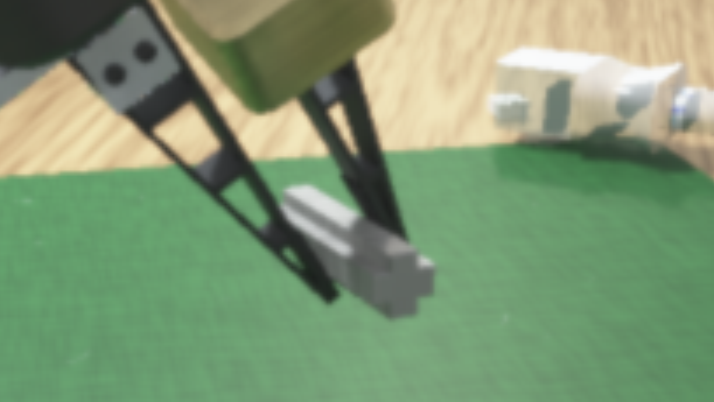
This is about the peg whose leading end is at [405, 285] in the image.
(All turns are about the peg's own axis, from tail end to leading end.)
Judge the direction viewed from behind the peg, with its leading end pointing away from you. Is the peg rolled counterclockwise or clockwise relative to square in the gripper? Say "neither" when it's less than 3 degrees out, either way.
counterclockwise
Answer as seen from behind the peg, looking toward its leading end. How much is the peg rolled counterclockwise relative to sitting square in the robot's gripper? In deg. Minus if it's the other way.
31.2
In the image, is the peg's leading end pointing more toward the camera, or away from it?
toward
